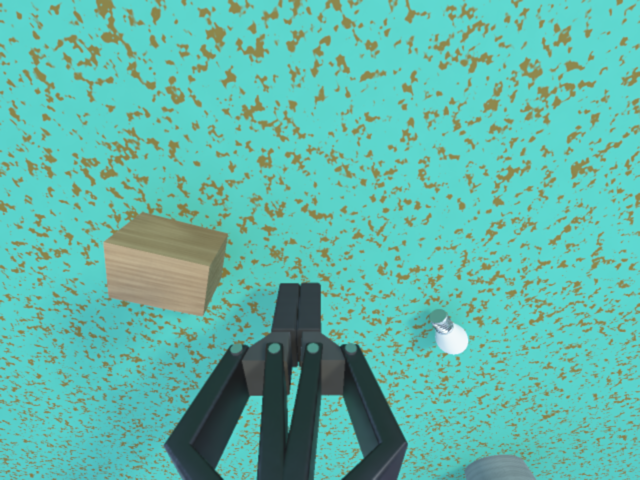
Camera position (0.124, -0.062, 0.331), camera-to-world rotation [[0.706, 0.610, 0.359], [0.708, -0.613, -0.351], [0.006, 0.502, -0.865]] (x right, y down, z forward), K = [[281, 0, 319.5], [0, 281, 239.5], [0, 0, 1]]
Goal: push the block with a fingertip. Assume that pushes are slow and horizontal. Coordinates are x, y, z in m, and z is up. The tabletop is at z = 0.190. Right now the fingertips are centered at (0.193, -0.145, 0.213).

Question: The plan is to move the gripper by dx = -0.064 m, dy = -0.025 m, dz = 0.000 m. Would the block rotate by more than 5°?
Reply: Yes.

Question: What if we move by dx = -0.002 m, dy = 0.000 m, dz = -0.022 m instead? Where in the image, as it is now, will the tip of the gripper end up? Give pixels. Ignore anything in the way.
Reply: (299, 274)
